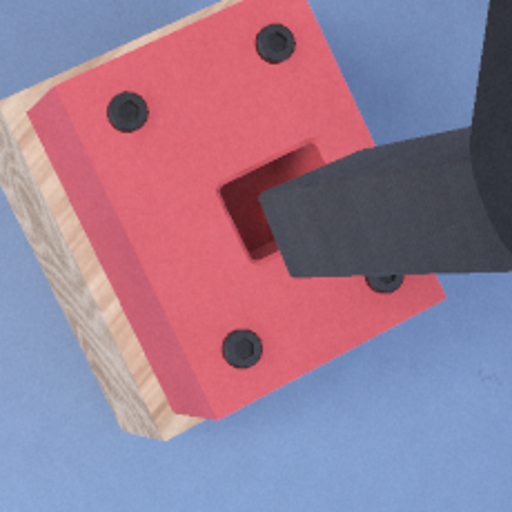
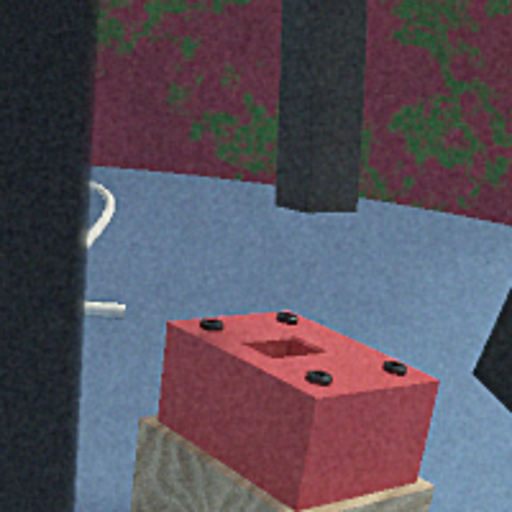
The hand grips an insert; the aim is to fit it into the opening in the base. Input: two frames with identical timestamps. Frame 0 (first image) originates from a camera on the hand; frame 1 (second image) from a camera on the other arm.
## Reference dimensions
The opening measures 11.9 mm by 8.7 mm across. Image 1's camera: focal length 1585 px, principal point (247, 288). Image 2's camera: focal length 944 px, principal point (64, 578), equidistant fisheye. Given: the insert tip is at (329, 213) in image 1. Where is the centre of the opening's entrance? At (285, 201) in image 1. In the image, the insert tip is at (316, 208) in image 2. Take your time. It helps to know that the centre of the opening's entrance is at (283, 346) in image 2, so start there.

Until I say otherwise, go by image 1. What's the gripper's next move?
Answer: Tilt the insert's rear end 3 degrees toward the top of the picture and 3 degrees toward the viewer, pivoting on its leading end. Turn it 3 degrees anticlockwise, as seen from its rear end. Shift the insert 2 mm toward the top of the picture and 4 mm away from the viewer. Then guide it straight in.
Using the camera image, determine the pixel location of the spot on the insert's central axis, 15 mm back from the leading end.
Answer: (401, 204)
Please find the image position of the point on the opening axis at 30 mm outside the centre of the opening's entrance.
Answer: (392, 169)
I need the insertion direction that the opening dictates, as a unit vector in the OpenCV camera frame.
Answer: [-0.28, 0.04, 0.96]
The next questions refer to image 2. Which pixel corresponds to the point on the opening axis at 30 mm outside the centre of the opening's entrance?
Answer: (306, 169)
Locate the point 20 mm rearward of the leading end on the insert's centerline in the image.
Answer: (322, 88)
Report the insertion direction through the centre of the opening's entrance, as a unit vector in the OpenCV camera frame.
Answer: [-0.05, 0.85, 0.53]
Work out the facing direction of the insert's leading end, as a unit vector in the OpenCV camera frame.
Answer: [0.01, 0.86, 0.51]
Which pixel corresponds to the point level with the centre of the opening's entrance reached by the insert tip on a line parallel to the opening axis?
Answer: (297, 341)
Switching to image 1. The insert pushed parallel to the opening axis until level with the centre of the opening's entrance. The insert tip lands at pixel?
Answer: (254, 231)
